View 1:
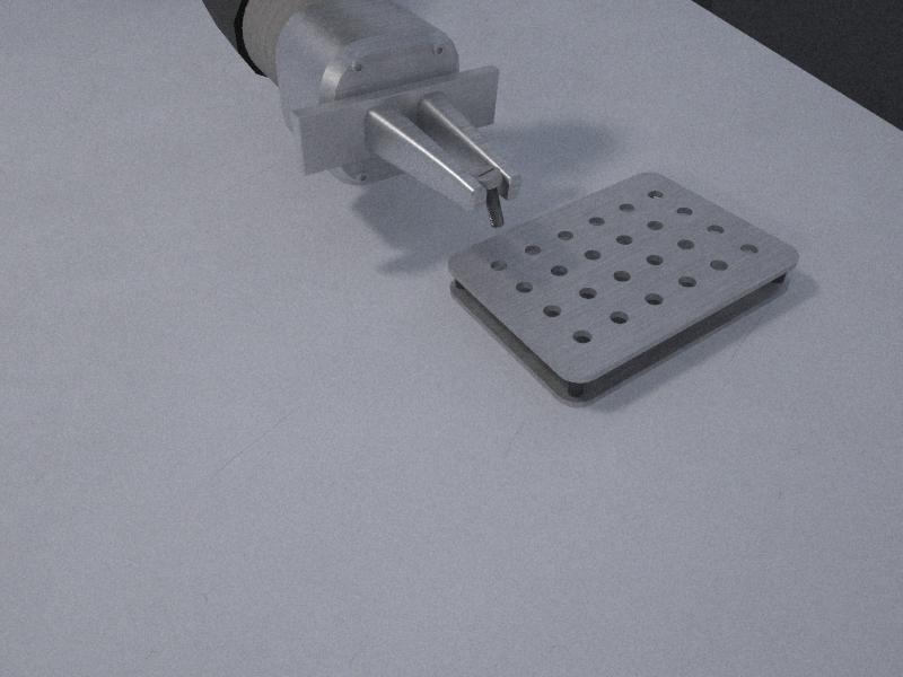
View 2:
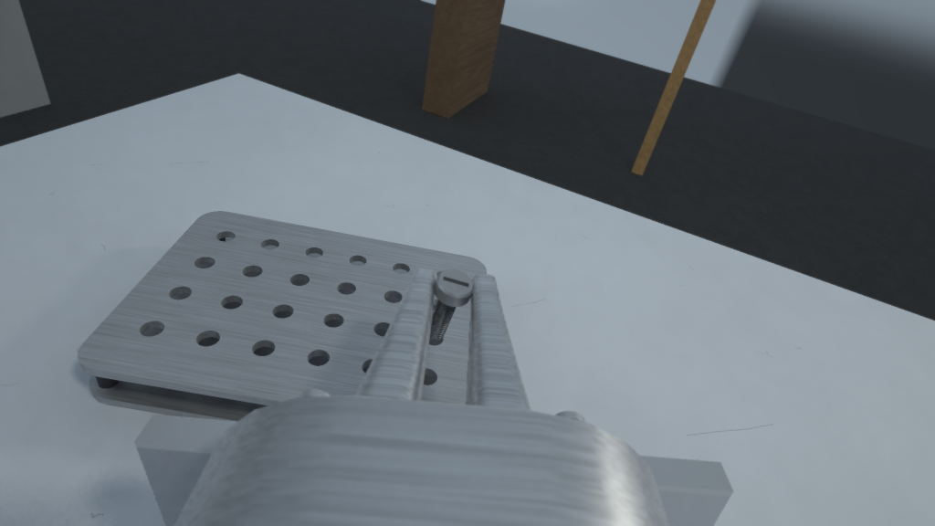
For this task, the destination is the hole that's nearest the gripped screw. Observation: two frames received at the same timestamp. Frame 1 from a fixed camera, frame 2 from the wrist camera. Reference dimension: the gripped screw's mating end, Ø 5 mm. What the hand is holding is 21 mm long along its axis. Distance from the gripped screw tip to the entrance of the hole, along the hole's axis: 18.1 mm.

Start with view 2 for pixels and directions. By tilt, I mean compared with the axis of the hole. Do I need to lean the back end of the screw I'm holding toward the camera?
No.

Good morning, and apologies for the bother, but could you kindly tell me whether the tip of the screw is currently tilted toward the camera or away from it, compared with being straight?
Away

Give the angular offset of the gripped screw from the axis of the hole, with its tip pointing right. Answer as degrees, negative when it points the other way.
-7

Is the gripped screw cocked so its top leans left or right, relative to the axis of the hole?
Right
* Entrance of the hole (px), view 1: (498, 265)
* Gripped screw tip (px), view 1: (497, 224)
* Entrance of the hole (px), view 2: (426, 376)
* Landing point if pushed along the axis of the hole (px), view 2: (426, 376)
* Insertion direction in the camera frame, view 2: [-0.17, 0.78, 0.60]
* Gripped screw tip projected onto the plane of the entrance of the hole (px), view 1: (498, 265)
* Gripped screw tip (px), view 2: (435, 332)
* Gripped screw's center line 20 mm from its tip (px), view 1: (486, 174)
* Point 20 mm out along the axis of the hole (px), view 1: (497, 220)
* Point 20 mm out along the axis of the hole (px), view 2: (436, 327)

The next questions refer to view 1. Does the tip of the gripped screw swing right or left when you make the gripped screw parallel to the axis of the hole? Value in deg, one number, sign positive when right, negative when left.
-9

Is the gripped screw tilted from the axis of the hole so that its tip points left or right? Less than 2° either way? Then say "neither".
Right
